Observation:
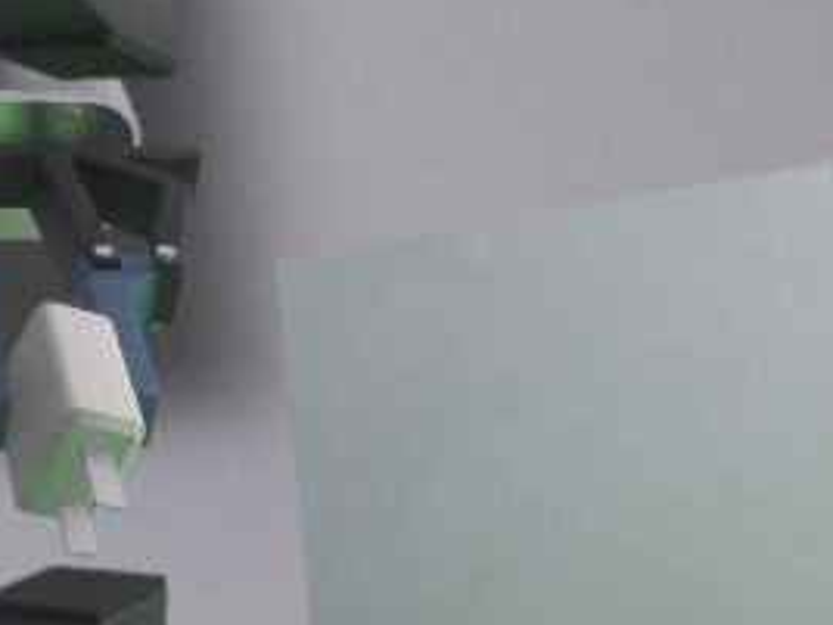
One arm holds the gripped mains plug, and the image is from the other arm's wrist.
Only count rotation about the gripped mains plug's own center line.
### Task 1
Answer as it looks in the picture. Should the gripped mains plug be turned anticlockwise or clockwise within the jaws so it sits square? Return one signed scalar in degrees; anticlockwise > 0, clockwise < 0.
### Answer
18
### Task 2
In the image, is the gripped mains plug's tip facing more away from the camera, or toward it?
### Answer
Toward
